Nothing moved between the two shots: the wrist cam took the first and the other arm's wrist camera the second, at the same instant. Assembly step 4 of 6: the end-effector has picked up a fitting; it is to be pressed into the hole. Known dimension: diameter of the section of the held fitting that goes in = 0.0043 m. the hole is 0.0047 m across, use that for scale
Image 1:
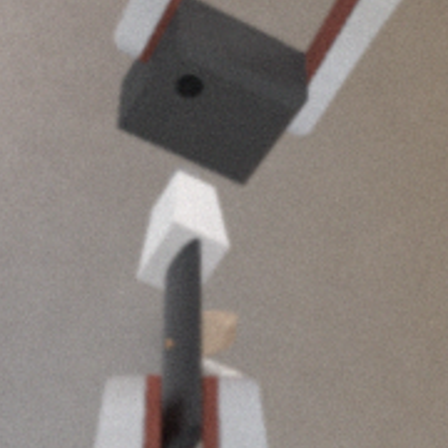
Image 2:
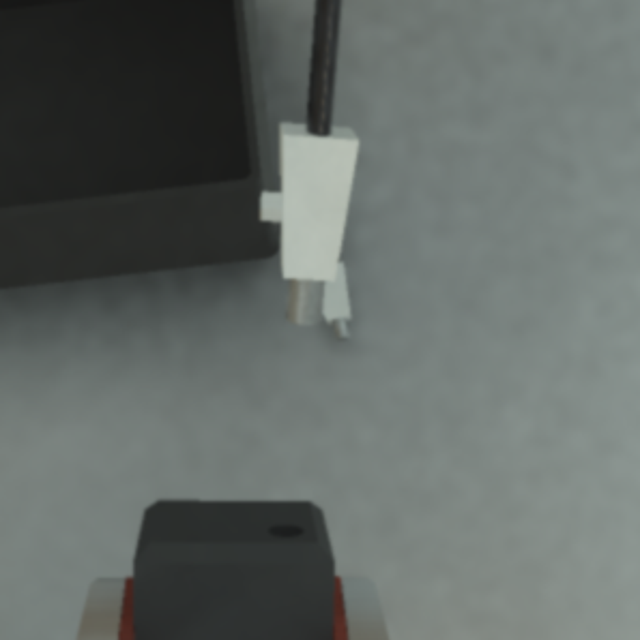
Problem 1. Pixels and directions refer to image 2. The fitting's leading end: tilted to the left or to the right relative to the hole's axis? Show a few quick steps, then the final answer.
Leading end at (303, 320)
30 mm back along its center line: (324, 56)
If it were straight, that would be at (309, 55)
The difference has a component of 14.1 px to the right
At about 9.04 px/mm, that's 14.1 / 9.04 = 1.6 mm
Its tail end leans asin(1.6 / 30) = 3° that way, so its leading end points to the left
=> left
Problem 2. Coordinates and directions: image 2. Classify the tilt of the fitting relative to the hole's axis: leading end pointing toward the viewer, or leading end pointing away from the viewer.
away
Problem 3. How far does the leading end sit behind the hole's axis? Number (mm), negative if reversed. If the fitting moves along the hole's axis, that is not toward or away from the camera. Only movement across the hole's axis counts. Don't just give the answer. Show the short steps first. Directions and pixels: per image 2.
Image 2: leading end at (303, 320), hole at (285, 530)
Image 1: leading end at (183, 177), hole at (189, 86)
Let g be the gap along the axis, d the offset away from image 2's camera, and s the offset to the right in image 2
s ≈ 1.6 mm
In image 2 it looks 25.1 mm out along the axis: 0.94 g + 0.33 d = 25.1
In image 1 it looks 13.1 mm out along the axis: 0.56 g + 0.71 d - 0.42 s = 13.1
Solving: g = 27.5 mm, d = -2.3 mm
=> -2.3
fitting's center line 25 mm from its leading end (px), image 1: (182, 275)
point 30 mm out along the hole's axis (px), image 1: (184, 204)
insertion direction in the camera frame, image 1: [-0.01, -0.65, 0.76]
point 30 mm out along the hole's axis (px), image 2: (290, 295)
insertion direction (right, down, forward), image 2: [-0.03, 0.96, 0.27]
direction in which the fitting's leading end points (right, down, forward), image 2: [-0.08, 0.92, 0.38]
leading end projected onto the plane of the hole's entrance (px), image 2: (298, 537)
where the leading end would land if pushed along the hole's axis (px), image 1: (188, 71)
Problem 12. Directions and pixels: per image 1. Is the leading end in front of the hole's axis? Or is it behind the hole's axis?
in front
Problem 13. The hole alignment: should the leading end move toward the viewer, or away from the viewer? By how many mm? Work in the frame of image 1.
2.8 mm away
